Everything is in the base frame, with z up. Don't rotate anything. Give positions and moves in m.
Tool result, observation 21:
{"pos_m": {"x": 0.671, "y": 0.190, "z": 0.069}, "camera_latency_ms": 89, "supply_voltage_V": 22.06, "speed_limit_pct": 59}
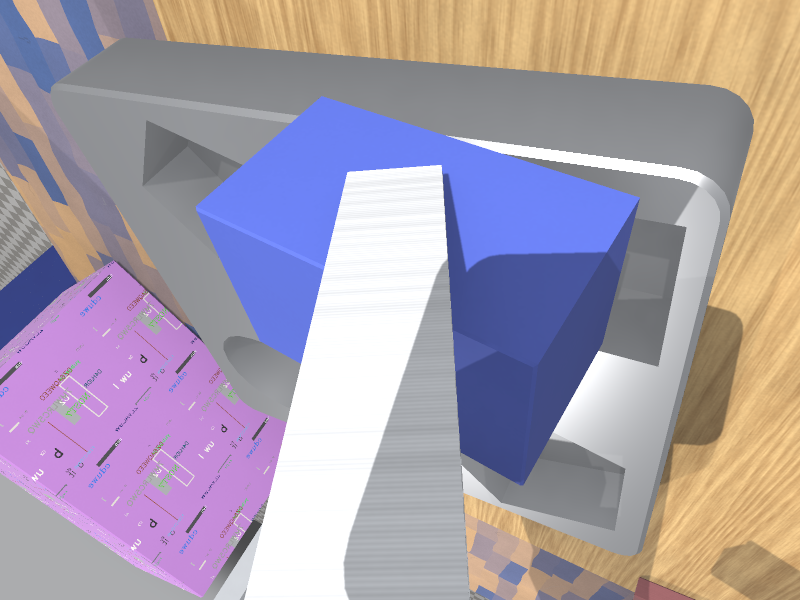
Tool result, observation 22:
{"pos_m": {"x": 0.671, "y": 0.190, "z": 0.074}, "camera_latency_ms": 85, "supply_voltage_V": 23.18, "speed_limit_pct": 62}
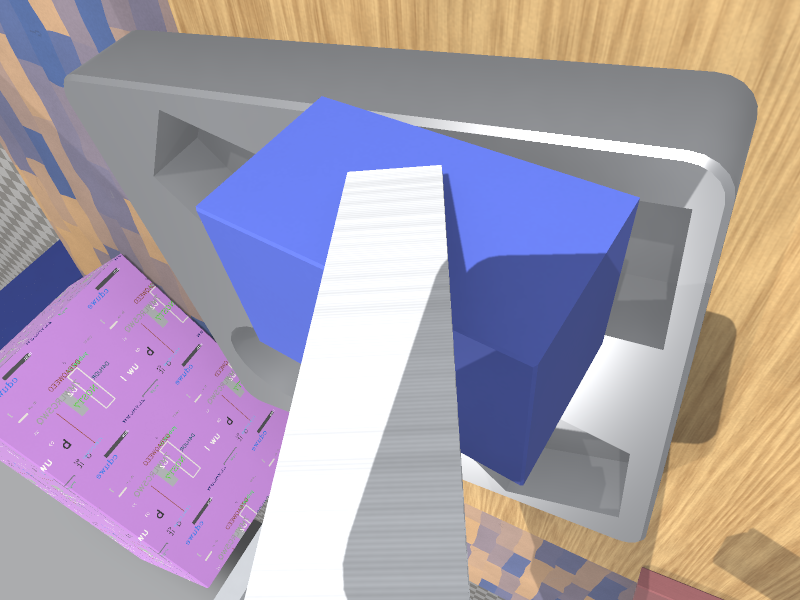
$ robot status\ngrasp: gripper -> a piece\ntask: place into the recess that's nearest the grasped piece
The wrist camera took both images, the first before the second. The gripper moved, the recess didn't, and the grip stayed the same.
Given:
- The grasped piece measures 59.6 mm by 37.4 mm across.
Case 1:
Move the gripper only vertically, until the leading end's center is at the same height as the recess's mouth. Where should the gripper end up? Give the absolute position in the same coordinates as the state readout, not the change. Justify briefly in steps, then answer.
Now at {"x": 0.671, "y": 0.190, "z": 0.074}
Move by {"x": 0.000, "y": 0.000, "z": -0.010}
x: 0.671 + 0.000 = 0.671
y: 0.190 + 0.000 = 0.190
z: 0.074 - 0.010 = 0.064
Final answer: {"x": 0.671, "y": 0.190, "z": 0.064}
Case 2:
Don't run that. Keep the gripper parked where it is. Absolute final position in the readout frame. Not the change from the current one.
{"x": 0.671, "y": 0.190, "z": 0.074}
